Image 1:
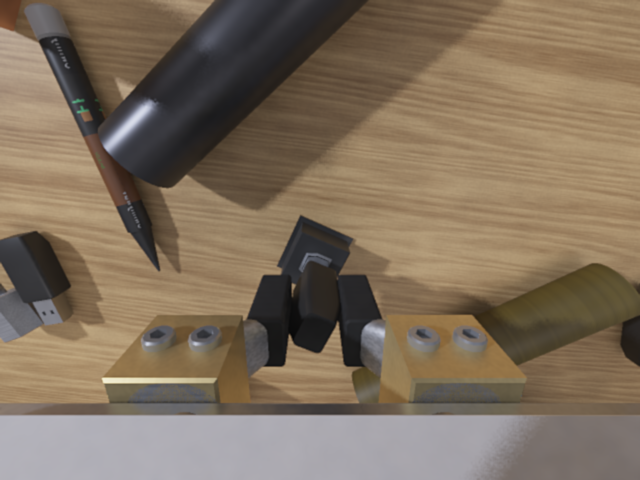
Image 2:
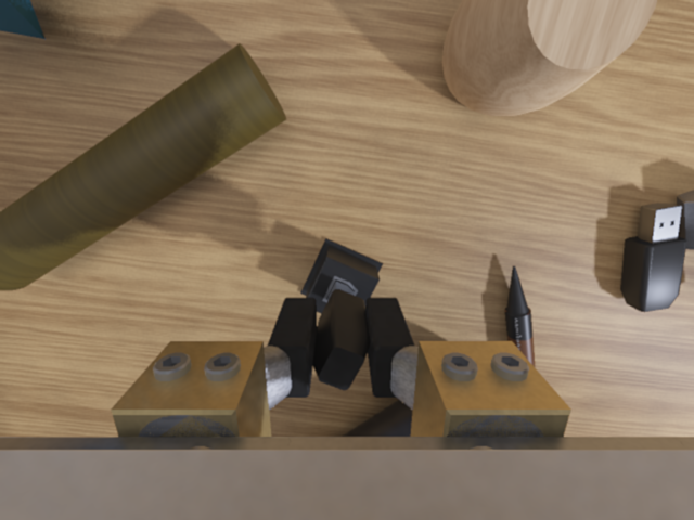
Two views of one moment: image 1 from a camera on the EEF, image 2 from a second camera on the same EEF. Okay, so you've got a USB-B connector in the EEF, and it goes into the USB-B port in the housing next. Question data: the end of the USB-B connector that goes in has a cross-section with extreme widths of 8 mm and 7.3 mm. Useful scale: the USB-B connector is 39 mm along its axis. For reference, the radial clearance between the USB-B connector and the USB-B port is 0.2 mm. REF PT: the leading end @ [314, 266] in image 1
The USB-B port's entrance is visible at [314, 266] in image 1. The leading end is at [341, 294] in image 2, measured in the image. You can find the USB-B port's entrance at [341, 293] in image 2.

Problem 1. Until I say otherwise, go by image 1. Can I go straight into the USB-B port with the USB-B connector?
Yes. It's lined up and straight, so slide it straight in.
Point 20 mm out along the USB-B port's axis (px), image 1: [314, 293]
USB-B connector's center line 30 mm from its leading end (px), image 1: [314, 313]
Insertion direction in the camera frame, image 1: [0.00, -0.31, 0.95]
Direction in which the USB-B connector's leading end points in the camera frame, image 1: [0.00, -0.31, 0.95]
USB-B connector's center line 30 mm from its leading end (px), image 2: [341, 346]
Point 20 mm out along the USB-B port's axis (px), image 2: [341, 324]
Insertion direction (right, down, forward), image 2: [0.00, -0.31, 0.95]
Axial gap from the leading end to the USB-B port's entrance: 0.5 mm
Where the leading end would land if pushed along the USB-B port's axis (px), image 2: [341, 294]
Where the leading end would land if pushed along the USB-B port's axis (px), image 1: [314, 266]

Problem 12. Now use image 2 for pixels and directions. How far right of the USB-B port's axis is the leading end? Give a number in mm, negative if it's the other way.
0.0
